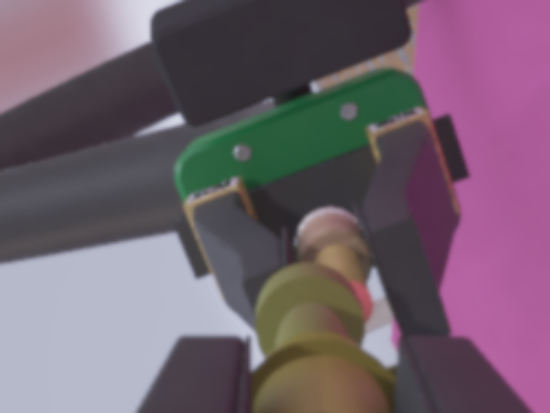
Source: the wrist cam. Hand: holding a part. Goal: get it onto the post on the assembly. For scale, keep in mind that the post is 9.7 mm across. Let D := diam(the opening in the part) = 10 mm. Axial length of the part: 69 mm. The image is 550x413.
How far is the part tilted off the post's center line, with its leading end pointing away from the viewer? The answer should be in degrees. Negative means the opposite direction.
0
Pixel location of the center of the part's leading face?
(308, 313)
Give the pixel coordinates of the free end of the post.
(347, 309)
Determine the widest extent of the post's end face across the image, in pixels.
32 px
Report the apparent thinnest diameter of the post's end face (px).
30 px
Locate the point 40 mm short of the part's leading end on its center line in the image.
(317, 392)
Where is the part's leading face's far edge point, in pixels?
(317, 361)
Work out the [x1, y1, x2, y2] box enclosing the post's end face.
[331, 294, 363, 325]
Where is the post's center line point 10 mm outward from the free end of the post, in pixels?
(351, 325)
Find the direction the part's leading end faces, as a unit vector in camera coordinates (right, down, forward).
[0.00, -0.33, 0.95]
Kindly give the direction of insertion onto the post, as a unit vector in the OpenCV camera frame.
[0.00, -0.33, 0.95]
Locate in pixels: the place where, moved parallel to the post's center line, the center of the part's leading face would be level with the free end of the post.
(308, 310)
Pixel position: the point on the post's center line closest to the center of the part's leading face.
(348, 312)
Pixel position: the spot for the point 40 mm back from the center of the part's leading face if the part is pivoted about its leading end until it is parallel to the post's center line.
(317, 392)
